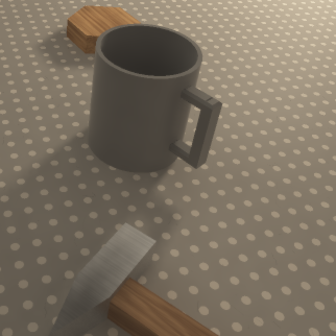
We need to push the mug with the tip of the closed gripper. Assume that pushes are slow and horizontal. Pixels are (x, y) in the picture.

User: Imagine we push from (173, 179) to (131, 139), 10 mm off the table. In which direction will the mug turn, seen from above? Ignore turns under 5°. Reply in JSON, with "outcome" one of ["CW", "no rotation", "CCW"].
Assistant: {"outcome": "CW"}
